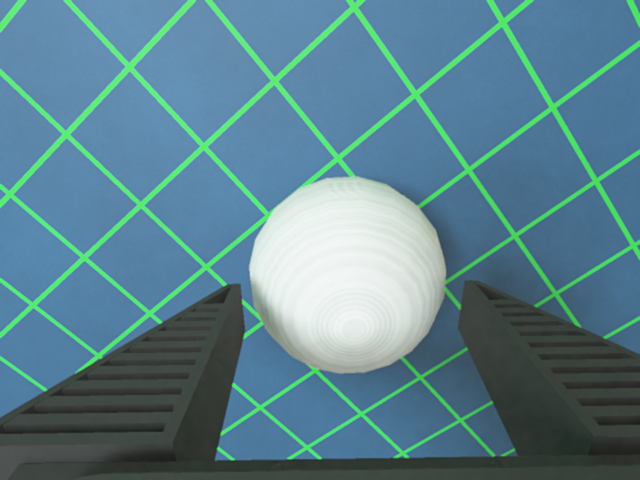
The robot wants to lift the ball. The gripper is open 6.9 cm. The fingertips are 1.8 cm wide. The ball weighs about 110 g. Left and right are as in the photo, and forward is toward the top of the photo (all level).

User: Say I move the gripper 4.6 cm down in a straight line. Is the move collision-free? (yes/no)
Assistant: no
